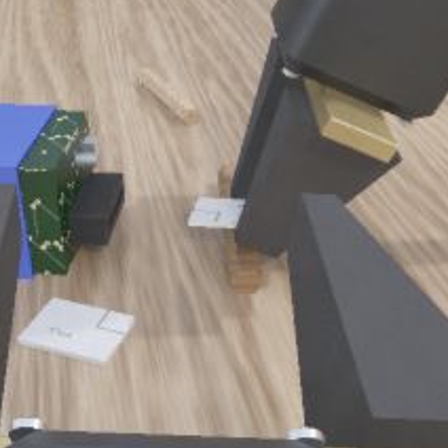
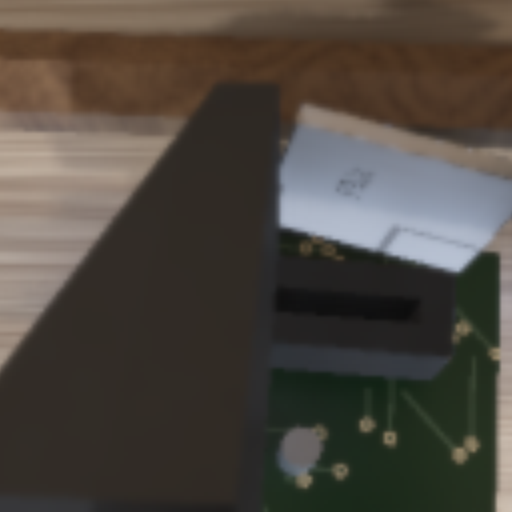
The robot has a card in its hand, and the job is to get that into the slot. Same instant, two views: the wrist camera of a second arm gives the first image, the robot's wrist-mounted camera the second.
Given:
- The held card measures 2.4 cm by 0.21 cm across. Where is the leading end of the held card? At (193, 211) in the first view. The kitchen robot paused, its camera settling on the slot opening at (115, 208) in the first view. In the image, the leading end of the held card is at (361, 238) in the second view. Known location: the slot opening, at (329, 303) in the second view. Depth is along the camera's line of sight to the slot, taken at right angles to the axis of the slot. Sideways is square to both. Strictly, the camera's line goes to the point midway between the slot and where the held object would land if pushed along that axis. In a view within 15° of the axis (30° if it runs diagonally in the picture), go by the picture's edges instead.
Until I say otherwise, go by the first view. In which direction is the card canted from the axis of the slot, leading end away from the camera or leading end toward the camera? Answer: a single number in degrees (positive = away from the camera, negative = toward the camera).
2.6

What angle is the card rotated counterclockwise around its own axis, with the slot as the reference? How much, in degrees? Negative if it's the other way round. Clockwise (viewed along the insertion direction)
-9.3

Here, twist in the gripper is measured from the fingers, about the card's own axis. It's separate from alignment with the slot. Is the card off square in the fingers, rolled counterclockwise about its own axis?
No

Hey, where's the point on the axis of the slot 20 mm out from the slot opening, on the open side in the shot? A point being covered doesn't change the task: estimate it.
(168, 210)

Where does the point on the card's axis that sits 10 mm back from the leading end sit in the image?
(220, 212)

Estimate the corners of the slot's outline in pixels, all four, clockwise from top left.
(121, 187), (122, 195), (109, 229), (108, 221)

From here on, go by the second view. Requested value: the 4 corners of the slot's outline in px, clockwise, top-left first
(236, 282), (422, 298), (422, 323), (234, 308)

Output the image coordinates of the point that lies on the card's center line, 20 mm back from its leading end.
(396, 184)

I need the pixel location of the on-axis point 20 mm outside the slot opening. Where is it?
(350, 261)

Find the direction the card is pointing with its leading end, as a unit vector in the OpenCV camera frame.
[-0.16, 0.28, 0.95]

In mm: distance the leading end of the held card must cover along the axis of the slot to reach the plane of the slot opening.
29 mm

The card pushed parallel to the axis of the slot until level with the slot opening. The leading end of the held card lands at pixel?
(329, 303)

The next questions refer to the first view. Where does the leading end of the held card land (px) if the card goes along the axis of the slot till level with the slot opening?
(115, 207)
